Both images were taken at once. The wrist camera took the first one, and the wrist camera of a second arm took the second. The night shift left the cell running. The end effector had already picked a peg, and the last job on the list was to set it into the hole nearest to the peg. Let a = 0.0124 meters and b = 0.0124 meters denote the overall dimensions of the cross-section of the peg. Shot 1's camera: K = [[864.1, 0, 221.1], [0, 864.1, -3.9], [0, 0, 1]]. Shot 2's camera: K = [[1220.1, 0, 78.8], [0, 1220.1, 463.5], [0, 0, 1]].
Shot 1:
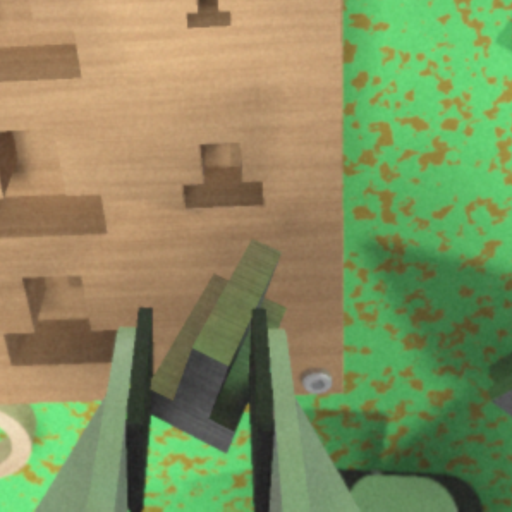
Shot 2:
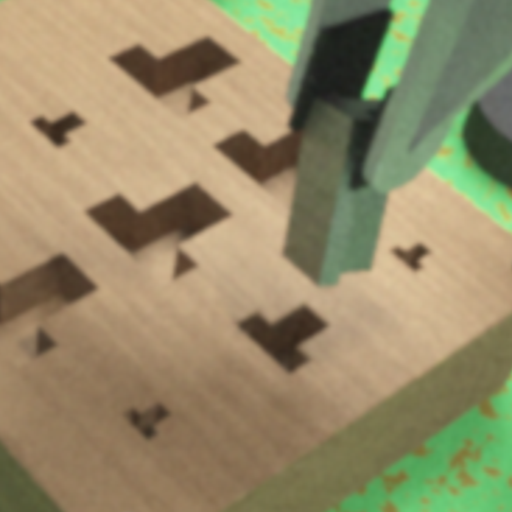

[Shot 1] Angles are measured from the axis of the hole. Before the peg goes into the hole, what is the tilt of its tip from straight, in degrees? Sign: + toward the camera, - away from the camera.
-13°
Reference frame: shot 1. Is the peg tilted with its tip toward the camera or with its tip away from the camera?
It's tilted 13° with its tip away from the camera.
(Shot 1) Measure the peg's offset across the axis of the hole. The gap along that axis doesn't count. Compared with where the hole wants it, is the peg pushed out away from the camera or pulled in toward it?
Pushed out
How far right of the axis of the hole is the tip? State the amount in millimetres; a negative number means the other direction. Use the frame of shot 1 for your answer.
5.4
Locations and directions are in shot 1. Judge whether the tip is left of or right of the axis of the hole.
right
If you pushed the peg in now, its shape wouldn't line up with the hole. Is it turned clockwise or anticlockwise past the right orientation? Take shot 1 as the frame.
It's turned clockwise past it.
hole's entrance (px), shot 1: (222, 177)
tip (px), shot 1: (254, 277)
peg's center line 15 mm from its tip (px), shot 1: (225, 335)
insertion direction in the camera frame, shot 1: [0.02, -0.46, 0.89]
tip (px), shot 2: (332, 267)
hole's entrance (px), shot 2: (290, 331)
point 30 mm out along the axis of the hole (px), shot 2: (328, 210)
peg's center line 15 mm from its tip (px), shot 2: (350, 181)
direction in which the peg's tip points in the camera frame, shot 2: [-0.07, 0.82, 0.56]
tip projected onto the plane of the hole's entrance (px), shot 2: (302, 353)
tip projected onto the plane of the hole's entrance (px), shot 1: (252, 184)
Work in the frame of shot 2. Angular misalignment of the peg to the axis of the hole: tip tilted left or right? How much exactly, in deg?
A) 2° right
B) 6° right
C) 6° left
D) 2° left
B
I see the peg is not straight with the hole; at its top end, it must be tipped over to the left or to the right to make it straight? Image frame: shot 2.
It must be tipped to the right.
